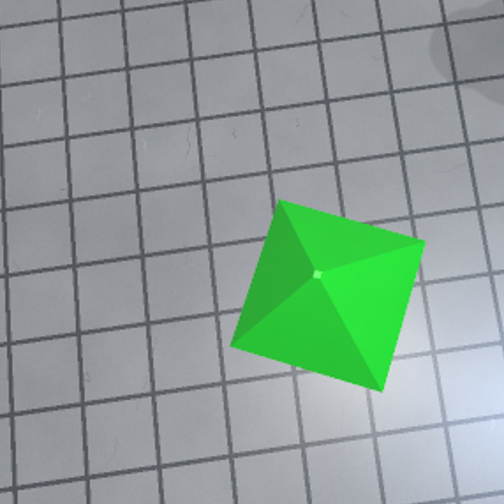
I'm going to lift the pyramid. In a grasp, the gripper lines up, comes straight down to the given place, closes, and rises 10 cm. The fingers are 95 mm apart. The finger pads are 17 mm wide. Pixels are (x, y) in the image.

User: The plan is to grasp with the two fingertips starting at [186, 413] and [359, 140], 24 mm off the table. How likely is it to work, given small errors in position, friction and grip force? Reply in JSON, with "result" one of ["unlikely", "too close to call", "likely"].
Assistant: {"result": "unlikely"}
